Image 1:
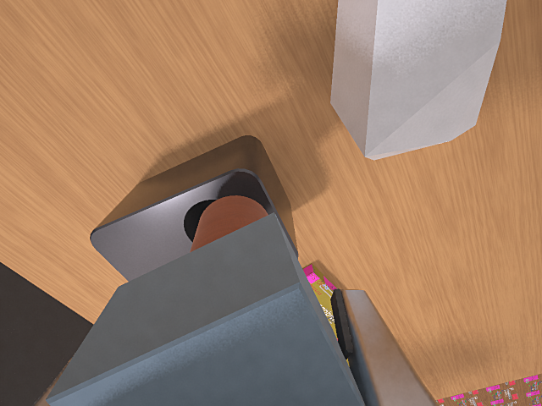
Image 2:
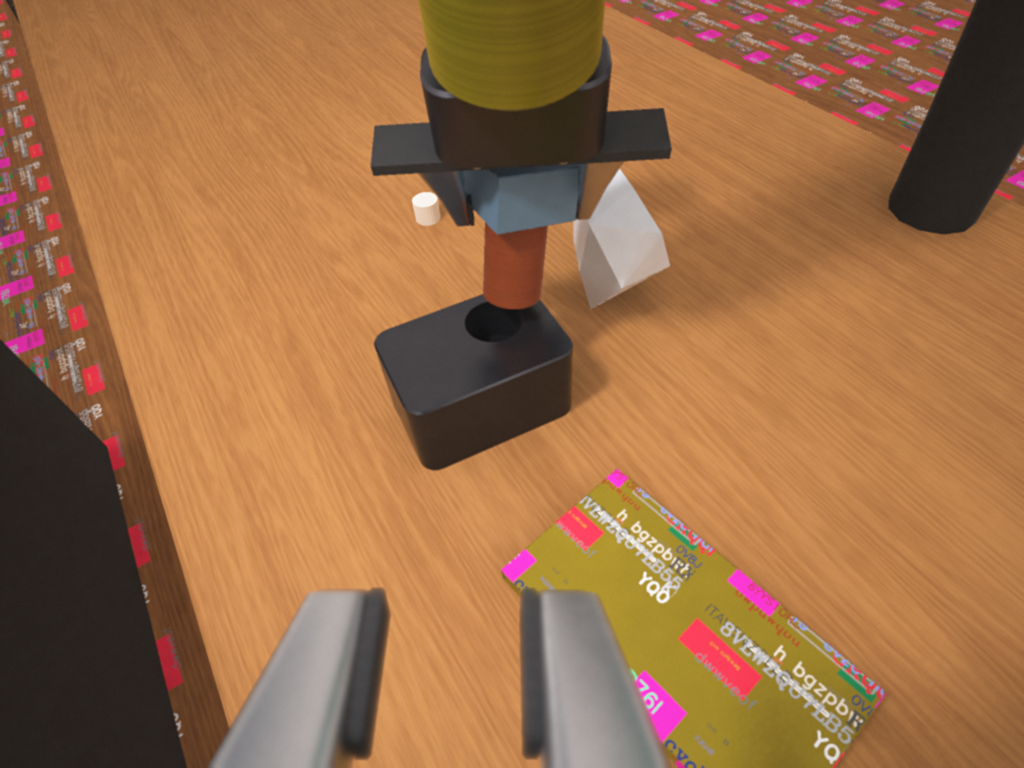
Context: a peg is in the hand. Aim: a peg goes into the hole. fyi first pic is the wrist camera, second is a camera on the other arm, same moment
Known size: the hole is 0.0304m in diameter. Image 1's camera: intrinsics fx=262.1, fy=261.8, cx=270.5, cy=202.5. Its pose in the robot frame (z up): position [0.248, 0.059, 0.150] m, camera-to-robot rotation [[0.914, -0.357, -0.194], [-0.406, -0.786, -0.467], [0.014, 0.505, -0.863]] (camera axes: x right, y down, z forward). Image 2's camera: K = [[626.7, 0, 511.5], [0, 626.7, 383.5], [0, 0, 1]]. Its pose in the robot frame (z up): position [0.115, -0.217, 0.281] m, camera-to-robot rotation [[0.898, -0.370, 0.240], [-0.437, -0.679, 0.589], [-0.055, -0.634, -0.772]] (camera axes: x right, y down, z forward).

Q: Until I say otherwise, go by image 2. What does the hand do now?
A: Swing the peg's rear end 6.9 degrees left and 9.7 degrees towards the camera, pivoting on its tip. Move the peg 10.8 mm left and 7.0 mm towards the camera. Then push it straight in.
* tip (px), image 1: (235, 229)
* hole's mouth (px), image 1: (216, 227)
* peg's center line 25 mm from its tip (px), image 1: (235, 263)
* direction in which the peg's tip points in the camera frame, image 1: [-0.13, -0.35, 0.93]
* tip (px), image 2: (512, 292)
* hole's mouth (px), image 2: (493, 320)
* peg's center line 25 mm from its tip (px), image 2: (514, 249)
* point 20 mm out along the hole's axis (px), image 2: (490, 292)
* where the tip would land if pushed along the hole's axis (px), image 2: (513, 309)
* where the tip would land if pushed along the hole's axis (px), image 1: (238, 214)
